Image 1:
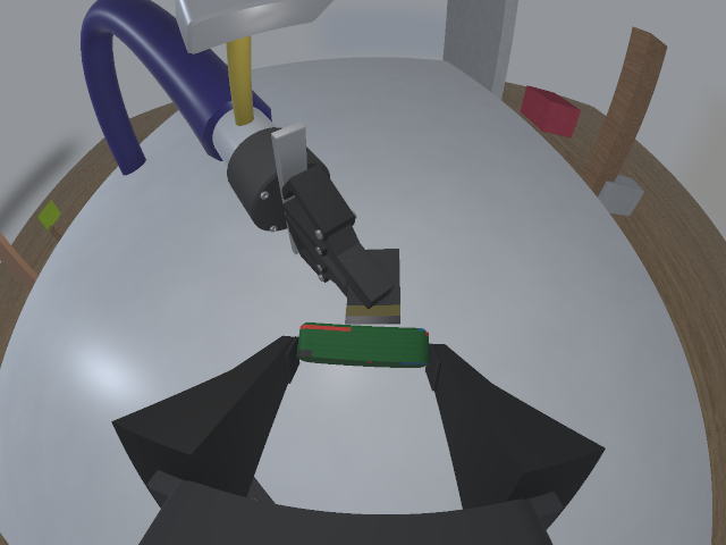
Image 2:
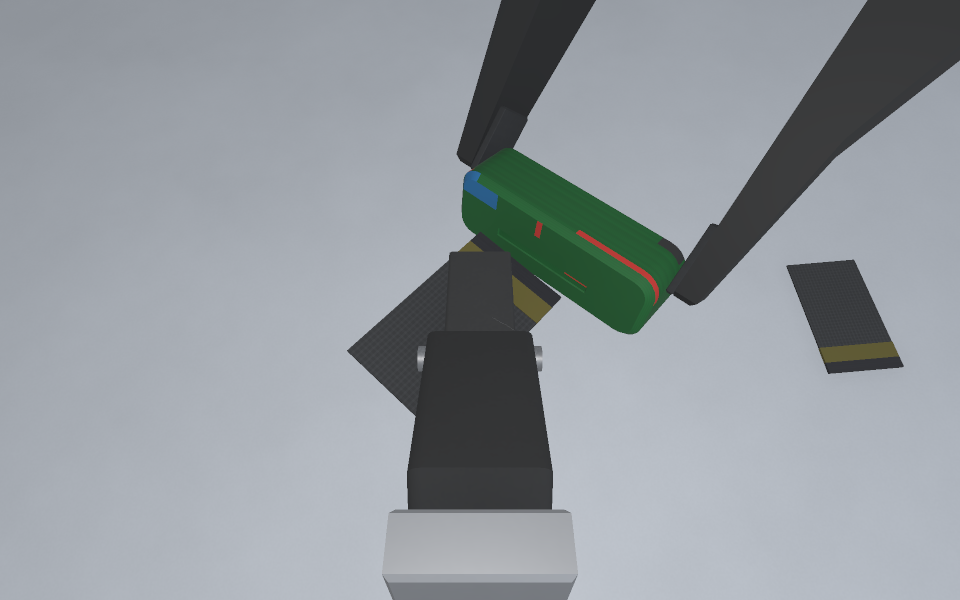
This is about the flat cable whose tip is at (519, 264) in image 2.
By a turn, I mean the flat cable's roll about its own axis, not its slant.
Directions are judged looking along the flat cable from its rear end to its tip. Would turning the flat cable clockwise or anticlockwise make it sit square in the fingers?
Anticlockwise
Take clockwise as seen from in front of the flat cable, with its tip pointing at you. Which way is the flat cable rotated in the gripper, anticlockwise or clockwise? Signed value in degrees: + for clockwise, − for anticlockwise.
-14
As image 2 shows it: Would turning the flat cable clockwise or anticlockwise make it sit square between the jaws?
Anticlockwise
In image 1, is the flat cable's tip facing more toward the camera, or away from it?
Toward
